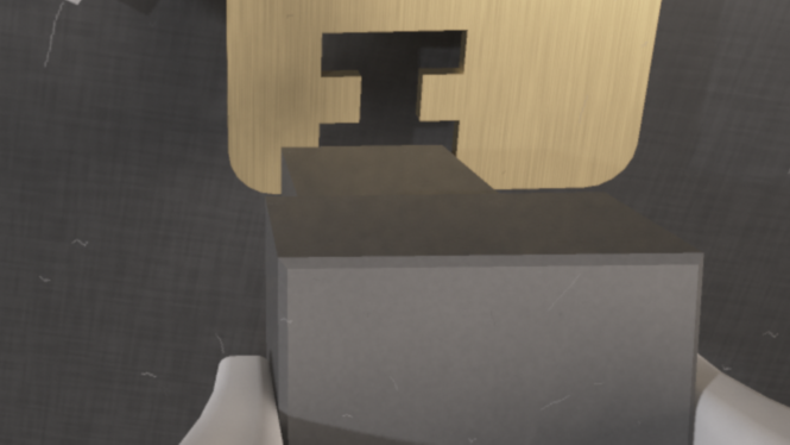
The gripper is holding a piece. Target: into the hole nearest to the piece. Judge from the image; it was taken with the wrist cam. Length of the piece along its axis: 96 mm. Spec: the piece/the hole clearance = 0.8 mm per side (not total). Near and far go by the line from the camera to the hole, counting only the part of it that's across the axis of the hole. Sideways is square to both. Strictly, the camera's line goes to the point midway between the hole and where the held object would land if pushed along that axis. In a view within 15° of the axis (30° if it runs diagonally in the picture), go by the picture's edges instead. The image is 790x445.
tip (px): [360, 223]
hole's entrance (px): [390, 98]
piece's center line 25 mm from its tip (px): [380, 260]
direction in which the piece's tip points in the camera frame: [0.03, -0.15, 0.99]
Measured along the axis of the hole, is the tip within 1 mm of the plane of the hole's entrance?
no
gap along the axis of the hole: 41 mm
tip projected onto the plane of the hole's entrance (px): [332, 142]
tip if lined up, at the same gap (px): [430, 173]
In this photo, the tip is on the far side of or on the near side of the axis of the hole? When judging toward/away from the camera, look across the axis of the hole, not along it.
far side
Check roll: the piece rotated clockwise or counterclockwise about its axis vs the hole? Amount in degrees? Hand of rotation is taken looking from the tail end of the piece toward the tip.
0.0°
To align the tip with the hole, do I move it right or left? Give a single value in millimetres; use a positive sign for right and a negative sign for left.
17
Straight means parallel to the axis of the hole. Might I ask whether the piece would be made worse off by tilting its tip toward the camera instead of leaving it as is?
No
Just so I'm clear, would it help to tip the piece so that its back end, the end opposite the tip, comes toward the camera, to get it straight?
No
